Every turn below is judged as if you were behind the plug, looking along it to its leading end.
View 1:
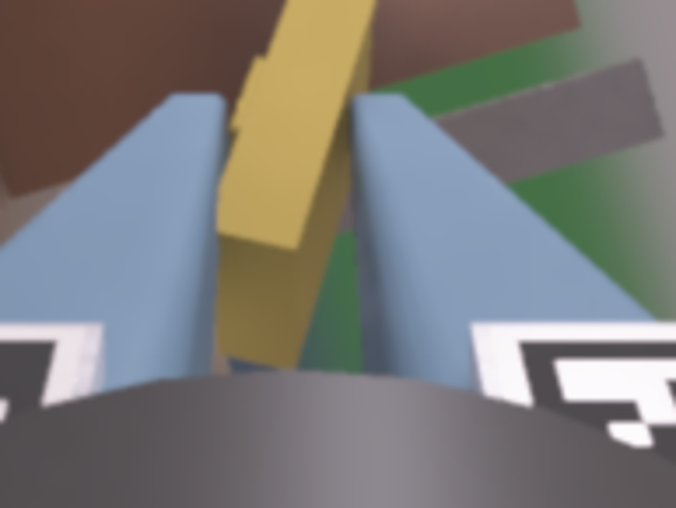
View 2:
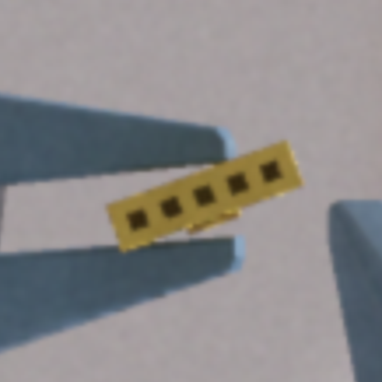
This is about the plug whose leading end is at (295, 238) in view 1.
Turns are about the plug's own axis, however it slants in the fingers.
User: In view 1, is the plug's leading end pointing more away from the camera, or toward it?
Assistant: away
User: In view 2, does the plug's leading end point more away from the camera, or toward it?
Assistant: toward
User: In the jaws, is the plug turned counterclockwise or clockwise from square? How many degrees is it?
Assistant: 15° clockwise
